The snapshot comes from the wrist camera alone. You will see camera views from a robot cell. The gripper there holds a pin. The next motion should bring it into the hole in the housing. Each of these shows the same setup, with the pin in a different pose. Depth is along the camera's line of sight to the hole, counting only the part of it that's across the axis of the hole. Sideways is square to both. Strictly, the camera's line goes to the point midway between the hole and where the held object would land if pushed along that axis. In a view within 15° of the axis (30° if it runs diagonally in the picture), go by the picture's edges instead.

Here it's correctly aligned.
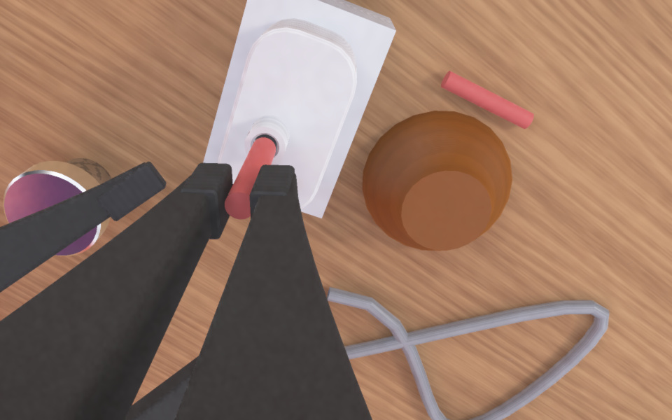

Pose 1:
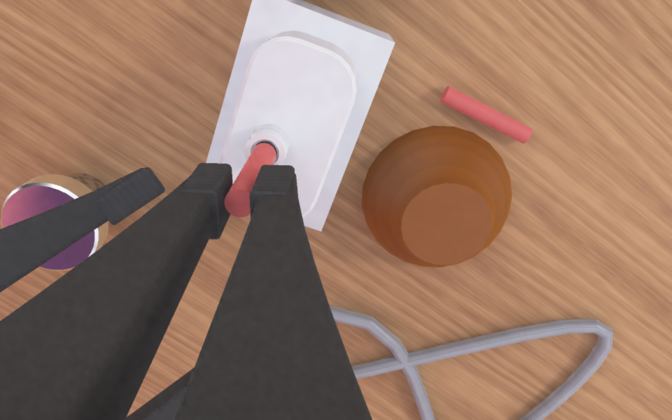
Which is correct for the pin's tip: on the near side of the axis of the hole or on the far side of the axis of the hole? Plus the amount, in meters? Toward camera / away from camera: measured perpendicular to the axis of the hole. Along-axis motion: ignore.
Far side, 0.0001 m
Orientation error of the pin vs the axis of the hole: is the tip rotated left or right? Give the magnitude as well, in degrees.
0°

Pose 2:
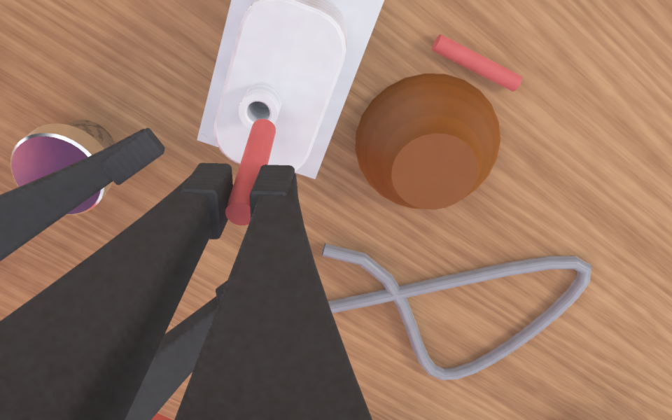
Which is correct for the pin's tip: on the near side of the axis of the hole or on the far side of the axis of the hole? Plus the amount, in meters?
Near side, 0.0022 m
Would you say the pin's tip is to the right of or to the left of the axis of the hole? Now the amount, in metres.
Right, 0.0034 m
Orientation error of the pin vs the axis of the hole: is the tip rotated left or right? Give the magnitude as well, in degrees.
Left, 3°

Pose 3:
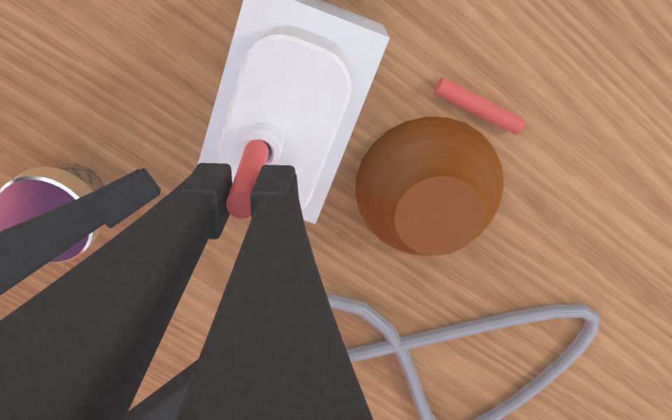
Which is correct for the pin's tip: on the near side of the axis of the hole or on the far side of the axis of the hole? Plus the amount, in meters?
Near side, 0.0007 m
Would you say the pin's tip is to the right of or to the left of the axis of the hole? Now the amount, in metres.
Left, 0.0012 m
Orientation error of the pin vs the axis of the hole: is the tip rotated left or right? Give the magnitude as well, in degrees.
Left, 2°

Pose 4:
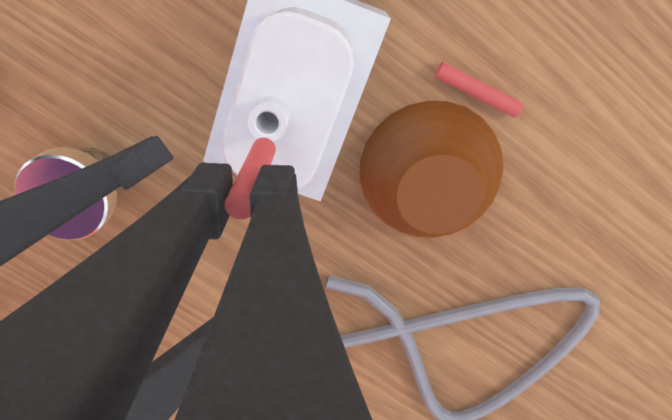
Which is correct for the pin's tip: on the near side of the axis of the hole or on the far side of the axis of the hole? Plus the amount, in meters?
Far side, 0.0030 m
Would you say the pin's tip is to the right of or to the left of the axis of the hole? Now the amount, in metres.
Right, 0.0026 m

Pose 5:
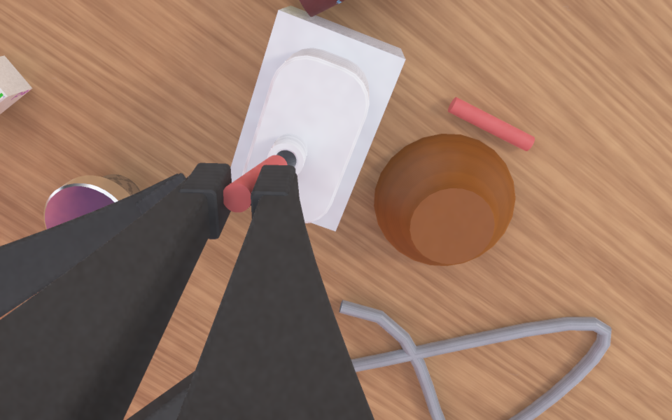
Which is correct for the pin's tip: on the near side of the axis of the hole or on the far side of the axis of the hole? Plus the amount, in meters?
Near side, 0.0035 m
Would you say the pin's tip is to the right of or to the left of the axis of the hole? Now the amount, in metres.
Left, 0.0019 m
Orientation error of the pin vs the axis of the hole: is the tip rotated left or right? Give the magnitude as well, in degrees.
Right, 7°

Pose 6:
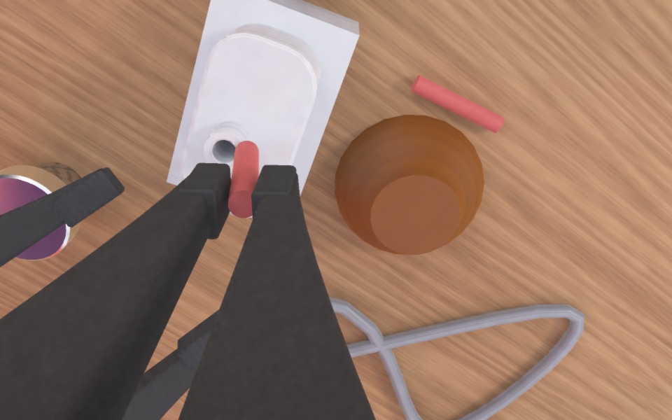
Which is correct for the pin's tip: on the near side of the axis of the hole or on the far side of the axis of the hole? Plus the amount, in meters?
Near side, 0.0040 m
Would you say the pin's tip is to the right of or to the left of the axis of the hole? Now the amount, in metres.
Right, 0.0059 m
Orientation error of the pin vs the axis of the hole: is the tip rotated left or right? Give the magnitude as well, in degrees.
Left, 7°

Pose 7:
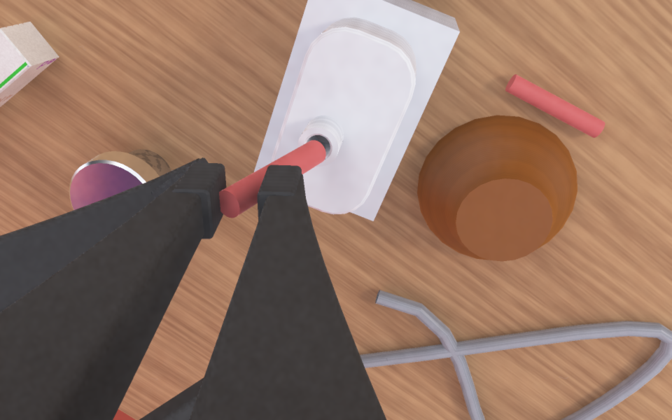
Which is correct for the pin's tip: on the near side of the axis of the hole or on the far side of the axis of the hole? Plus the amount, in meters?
0.0000 m
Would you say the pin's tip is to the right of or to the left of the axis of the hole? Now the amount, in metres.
0.0000 m
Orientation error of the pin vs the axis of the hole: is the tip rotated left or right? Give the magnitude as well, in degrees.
Right, 19°
